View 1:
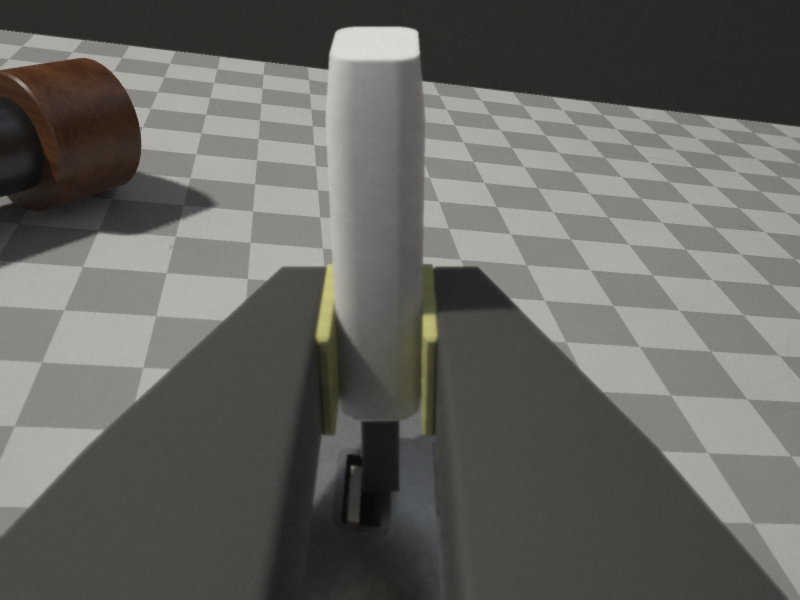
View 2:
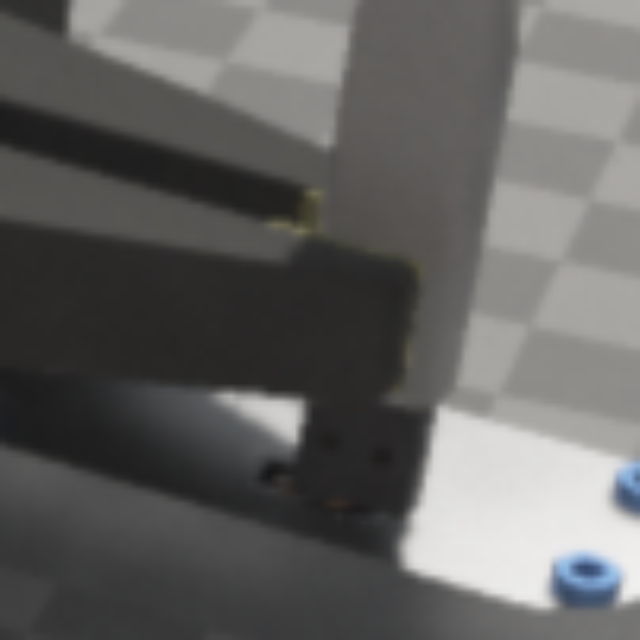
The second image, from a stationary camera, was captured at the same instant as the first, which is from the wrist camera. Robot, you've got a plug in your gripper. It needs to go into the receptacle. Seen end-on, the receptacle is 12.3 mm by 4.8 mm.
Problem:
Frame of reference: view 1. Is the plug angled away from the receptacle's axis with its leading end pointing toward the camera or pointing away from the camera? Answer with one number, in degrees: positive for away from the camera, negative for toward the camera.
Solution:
1
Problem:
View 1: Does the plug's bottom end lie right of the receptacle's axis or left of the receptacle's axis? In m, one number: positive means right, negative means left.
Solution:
0.002
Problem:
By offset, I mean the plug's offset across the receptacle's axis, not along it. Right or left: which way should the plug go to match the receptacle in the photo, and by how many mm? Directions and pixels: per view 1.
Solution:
Left, 2 mm
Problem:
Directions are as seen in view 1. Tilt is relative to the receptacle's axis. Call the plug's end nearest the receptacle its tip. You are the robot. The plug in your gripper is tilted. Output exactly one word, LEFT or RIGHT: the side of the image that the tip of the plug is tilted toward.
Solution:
RIGHT
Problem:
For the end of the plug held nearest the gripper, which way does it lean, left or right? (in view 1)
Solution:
left
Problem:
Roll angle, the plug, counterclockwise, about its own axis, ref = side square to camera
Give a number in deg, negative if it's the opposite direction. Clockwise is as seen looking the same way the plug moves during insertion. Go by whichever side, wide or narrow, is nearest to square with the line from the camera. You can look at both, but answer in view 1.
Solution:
-2
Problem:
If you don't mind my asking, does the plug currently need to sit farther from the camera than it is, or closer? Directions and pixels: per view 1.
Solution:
closer
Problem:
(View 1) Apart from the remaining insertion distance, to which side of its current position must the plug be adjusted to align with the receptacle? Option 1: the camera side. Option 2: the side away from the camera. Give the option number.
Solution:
1
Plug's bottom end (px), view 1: (382, 459)
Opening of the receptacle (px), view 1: (363, 489)
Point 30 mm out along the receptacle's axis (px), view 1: (399, 282)
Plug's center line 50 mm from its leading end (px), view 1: (376, 69)
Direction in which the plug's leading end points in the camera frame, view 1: [0.00, 0.85, 0.52]
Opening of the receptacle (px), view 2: (320, 488)
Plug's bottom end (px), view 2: (354, 497)
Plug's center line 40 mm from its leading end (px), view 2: (424, 97)
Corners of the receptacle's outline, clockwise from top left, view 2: (270, 459), (388, 494), (370, 517), (251, 481)
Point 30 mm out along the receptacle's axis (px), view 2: (356, 211)
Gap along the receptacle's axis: 0.001 m
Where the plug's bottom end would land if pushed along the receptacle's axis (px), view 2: (352, 510)
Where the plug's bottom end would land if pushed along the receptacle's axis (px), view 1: (380, 467)
